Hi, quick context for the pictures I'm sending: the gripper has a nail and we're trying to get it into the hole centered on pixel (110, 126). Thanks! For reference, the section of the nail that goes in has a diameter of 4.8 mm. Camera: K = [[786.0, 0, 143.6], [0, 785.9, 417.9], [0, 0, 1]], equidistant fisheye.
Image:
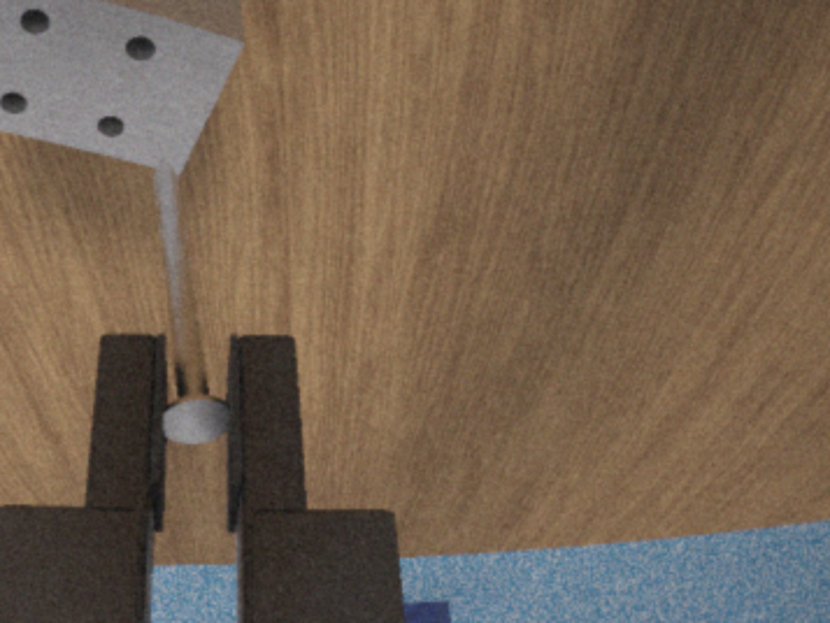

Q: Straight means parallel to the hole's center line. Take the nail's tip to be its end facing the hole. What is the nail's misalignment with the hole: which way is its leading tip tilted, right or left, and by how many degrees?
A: Left, 5 degrees
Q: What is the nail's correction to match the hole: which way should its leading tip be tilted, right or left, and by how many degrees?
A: Right, 5 degrees
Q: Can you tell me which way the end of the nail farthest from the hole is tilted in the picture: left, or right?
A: Right
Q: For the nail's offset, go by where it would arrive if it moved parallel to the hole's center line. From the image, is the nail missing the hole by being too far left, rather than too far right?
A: No
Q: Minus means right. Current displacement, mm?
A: -11 mm
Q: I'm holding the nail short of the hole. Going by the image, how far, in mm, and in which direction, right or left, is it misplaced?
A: 11 mm, right
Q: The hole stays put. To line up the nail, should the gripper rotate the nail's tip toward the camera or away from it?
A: Rotate the tip 7° toward the camera.
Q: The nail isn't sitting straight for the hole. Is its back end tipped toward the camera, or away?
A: Toward
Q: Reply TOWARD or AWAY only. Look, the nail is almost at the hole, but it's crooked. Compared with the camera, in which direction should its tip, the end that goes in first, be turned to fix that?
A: TOWARD
